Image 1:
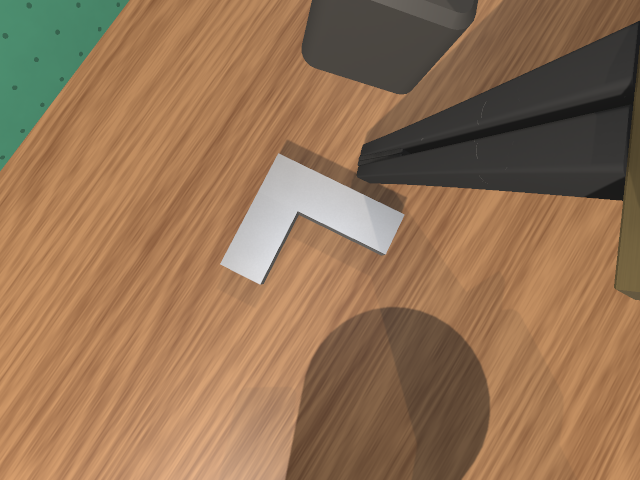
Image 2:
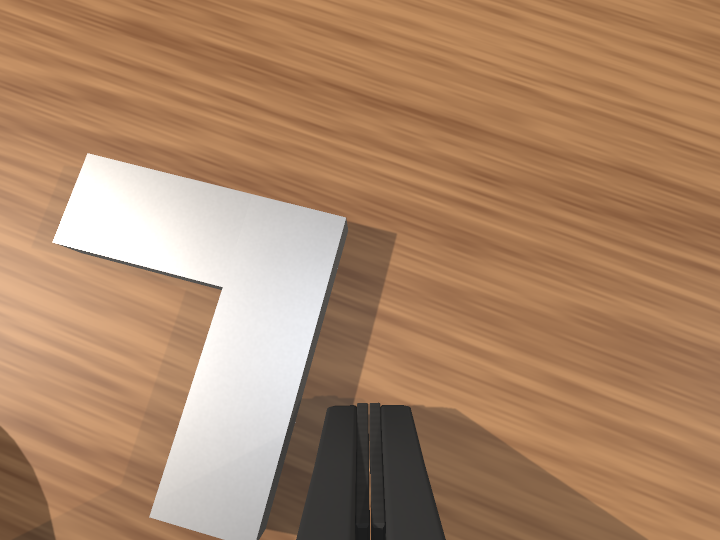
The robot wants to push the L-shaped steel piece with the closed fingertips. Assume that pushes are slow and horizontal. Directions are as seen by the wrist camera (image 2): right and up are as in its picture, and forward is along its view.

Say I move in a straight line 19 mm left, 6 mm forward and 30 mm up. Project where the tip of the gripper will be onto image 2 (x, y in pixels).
[285, 282]

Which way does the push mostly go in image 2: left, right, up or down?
up

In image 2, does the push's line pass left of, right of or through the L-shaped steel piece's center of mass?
Right of it

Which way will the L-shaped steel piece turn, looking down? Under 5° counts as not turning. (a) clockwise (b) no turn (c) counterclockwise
c

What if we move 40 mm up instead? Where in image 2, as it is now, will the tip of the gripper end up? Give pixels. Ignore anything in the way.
[369, 240]
